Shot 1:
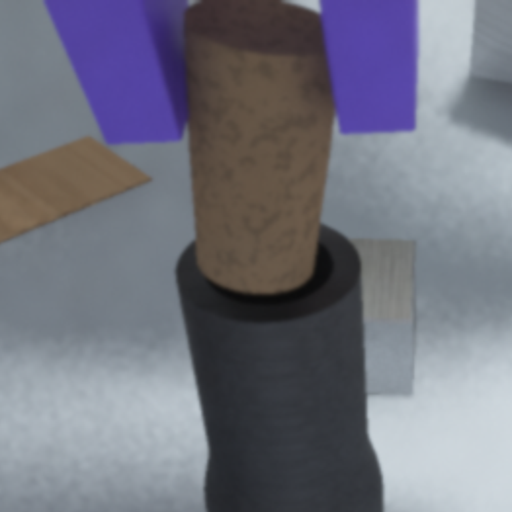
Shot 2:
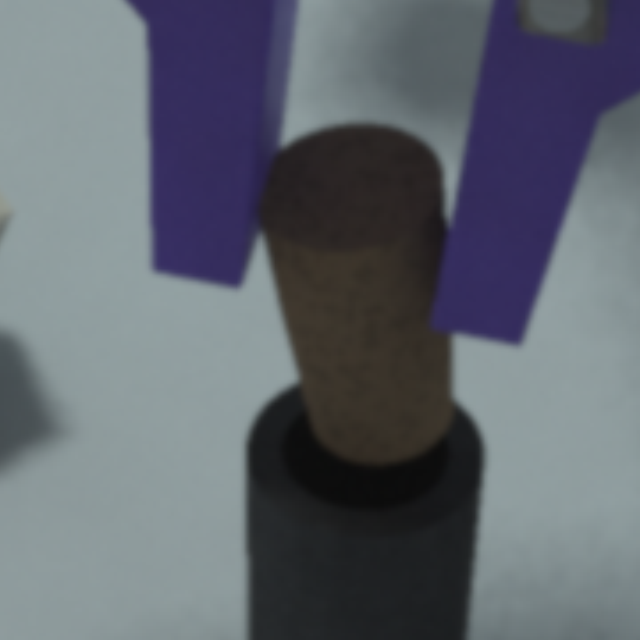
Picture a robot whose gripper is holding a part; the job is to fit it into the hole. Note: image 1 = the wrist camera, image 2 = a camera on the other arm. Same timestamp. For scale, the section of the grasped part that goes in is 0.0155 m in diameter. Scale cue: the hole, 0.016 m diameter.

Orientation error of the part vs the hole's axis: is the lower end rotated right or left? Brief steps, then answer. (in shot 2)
Lower end at [382, 409]
20 mm back along its center line: [359, 256]
If it were straight, that would be at [390, 246]
The difference has a component of 30.6 px left
At about 11.31 px/mm, that's 30.6 / 11.31 = 2.7 mm
Its upper end leans asin(2.7 / 20) = 8° that way, so its lower end points right
So: right
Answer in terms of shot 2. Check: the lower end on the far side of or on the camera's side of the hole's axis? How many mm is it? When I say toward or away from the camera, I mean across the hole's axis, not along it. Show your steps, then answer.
Shot 2: lower end at [382, 409], hole at [365, 450]
Shot 1: lower end at [255, 262], hole at [269, 266]
Let g be the gap along the axis, d the offset away from shot 2's camera, and s the offset to the right in shot 2
s ≈ 1.4 mm
In shot 2 it looks 3.9 mm out along the axis: 0.71 g + 0.7 d = 3.9
In shot 1 it looks 0.6 mm out along the axis: 0.82 g - 0.57 d + 0.03 s = 0.6
Solving: g = 2.7 mm, d = 2.9 mm
So: far side, 2.9 mm
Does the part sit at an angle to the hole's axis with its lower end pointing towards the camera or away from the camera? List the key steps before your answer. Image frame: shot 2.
Lower end at [382, 409]
20 mm back along its center line: [359, 256]
If it were straight, that would be at [390, 246]
The difference has a component of 10.2 px towards the camera
At about 7.23 px/mm, that's 10.2 / 7.23 = 1.4 mm
Its upper end leans asin(1.4 / 20) = 4° that way, so its lower end points away from the camera
So: away
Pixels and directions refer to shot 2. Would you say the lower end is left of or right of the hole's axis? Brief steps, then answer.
Lower end at [382, 409], hole at [365, 450]
Gap along the axis ≈ 2.7 mm
Pushed straight in, it lands at [381, 429]
Its miss has a component of 14.7 px right
Scale that way ≈ 10.49 px/mm
Offset = 14.7 / 10.49 = 1.4 mm
So: right
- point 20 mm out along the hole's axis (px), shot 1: [252, 117]
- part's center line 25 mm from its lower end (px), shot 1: [263, 57]
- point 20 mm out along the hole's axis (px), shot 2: [372, 289]
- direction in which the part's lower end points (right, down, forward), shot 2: [0.12, 0.66, 0.75]
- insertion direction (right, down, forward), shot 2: [-0.02, 0.71, 0.71]
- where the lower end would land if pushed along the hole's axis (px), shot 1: [258, 280]
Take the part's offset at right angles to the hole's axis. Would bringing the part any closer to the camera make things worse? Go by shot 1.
Yes
